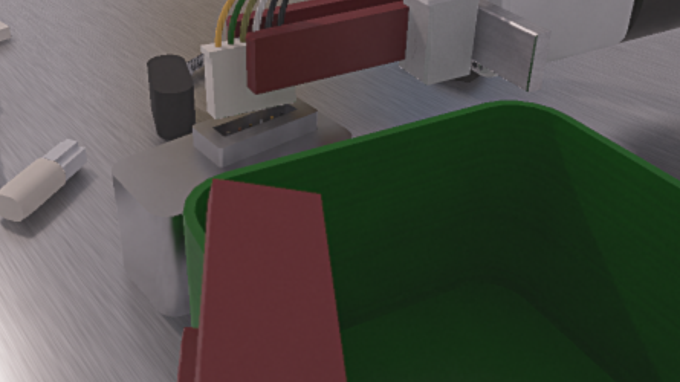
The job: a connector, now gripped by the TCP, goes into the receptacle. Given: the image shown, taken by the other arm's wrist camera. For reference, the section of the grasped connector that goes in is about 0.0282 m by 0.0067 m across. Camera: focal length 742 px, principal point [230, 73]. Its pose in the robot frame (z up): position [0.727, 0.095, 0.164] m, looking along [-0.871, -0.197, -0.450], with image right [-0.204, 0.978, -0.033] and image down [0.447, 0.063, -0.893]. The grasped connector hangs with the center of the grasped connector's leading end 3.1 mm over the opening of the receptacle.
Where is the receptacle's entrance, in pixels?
[255, 118]

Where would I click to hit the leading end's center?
[252, 107]

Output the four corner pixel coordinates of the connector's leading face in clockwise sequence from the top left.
[207, 112], [286, 95], [296, 102], [215, 120]

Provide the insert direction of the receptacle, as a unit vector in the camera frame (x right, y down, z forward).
[0.03, 0.89, 0.45]

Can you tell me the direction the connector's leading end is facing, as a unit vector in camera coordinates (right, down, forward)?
[0.05, 0.93, 0.35]

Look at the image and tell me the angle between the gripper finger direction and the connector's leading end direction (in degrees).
88°

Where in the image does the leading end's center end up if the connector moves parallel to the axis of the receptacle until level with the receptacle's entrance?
[252, 115]

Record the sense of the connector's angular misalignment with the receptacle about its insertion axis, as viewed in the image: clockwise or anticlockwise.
clockwise

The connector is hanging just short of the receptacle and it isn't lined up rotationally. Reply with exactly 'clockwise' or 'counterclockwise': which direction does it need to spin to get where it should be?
counterclockwise

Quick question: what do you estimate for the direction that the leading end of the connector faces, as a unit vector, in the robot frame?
[0.10, 0.03, -0.99]

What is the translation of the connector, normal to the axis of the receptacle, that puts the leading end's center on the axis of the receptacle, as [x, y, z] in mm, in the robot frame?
[1.5, 1.4, 0.0]

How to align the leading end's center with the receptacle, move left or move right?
Right

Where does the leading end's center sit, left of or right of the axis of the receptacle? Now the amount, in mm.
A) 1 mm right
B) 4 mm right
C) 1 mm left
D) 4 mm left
C

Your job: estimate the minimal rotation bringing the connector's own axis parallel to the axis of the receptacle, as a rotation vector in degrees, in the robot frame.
[-2, 6, 0]

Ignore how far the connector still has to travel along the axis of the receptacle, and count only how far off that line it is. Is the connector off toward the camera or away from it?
away

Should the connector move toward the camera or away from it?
toward
